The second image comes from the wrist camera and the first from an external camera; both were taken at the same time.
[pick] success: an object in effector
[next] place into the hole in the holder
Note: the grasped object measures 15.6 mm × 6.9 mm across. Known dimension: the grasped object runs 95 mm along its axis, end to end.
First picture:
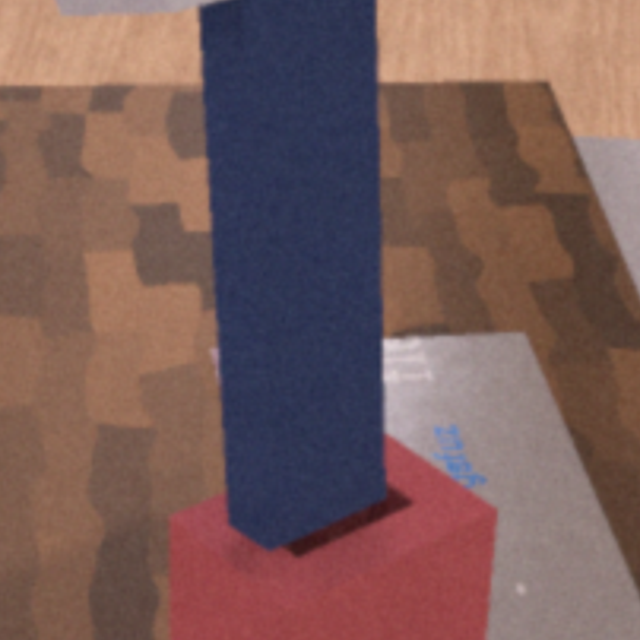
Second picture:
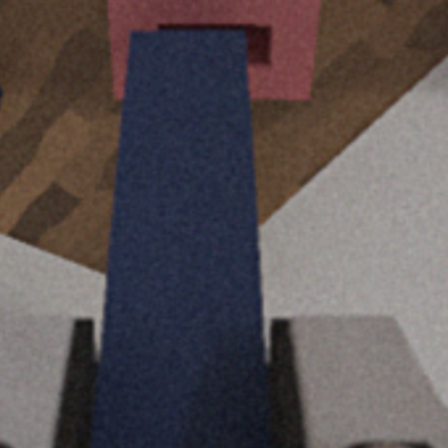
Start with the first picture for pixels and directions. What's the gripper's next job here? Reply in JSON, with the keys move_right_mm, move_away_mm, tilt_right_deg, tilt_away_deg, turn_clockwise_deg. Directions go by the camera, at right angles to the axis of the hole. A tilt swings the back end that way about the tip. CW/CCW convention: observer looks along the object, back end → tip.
{"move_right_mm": 2.8, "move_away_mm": 2.1, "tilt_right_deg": 4, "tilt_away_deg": -4, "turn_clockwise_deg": 0}
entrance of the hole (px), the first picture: (334, 512)
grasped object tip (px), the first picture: (307, 511)
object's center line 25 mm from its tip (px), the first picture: (299, 296)
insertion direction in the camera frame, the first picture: [-0.04, 0.84, 0.54]
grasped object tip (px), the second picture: (187, 50)
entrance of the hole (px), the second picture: (213, 45)
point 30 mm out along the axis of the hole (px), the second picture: (216, 202)
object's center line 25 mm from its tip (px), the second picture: (185, 165)
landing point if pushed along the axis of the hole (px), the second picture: (187, 44)
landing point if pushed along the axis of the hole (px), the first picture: (307, 523)
